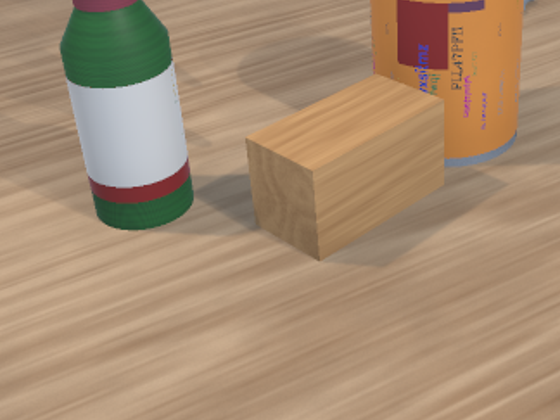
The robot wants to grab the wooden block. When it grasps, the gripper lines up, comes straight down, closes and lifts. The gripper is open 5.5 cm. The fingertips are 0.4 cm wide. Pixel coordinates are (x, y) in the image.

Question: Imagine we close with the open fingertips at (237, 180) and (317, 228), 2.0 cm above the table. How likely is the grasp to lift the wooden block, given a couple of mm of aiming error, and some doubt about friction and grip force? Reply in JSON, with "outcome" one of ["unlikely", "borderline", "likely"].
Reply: {"outcome": "likely"}
